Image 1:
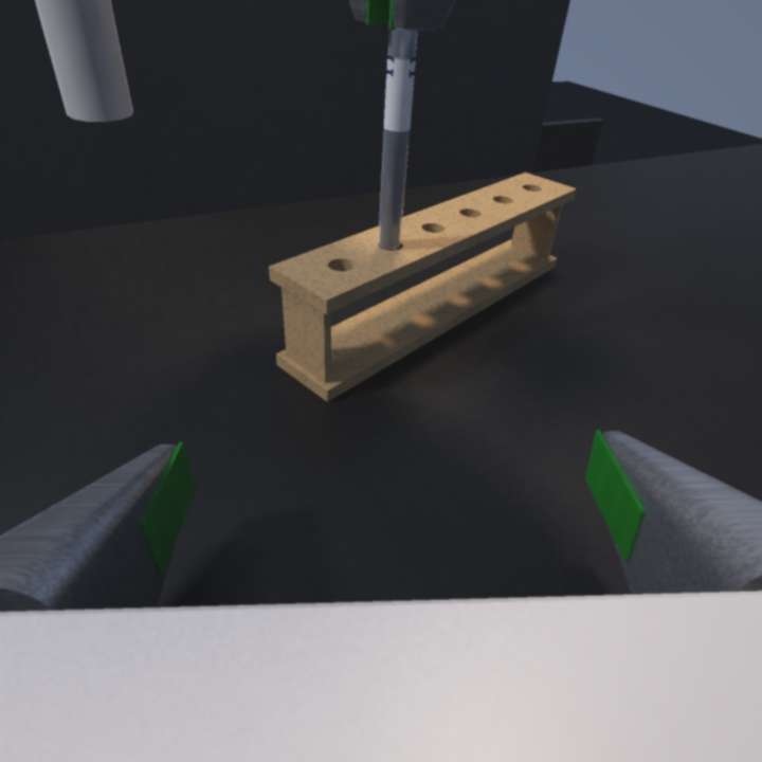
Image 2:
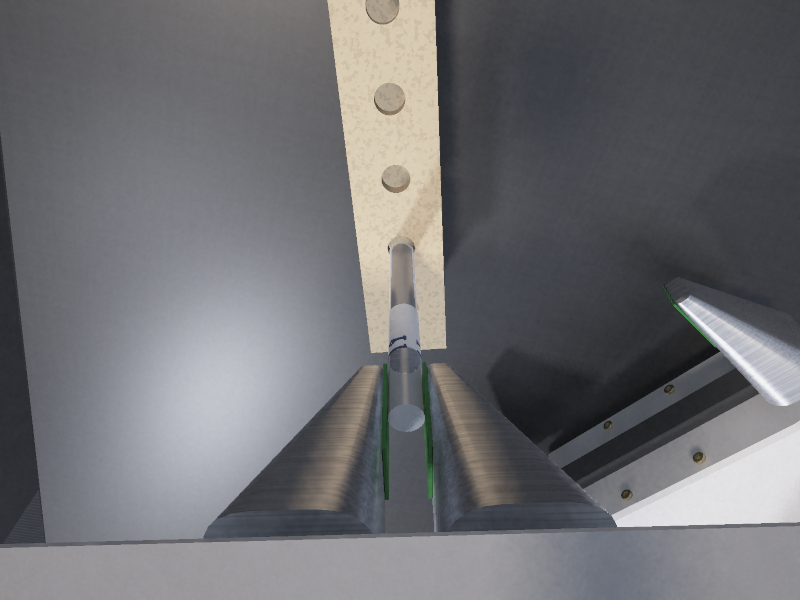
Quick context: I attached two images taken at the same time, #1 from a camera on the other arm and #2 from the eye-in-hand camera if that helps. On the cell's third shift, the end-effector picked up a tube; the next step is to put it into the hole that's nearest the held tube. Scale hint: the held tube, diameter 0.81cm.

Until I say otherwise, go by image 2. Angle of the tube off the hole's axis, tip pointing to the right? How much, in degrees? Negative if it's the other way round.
0.0
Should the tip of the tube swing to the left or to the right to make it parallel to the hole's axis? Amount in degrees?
0.0 deg
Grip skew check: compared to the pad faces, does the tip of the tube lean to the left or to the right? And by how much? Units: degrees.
0.0 deg
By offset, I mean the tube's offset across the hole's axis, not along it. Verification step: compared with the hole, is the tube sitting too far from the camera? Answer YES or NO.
YES
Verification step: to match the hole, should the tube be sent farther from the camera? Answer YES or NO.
NO
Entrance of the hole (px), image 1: [390, 245]
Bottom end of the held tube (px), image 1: [389, 245]
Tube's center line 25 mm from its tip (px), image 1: [393, 175]
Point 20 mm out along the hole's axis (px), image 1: [394, 190]
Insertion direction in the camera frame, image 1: [-0.06, 0.78, 0.62]
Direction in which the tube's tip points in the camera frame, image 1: [-0.06, 0.78, 0.62]
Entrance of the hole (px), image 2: [401, 248]
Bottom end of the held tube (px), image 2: [401, 250]
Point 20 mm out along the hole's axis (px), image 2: [402, 277]
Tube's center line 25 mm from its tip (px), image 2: [402, 288]
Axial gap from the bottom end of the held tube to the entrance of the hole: 0.1 mm
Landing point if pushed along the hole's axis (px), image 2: [401, 250]
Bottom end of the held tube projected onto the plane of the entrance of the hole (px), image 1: [389, 245]
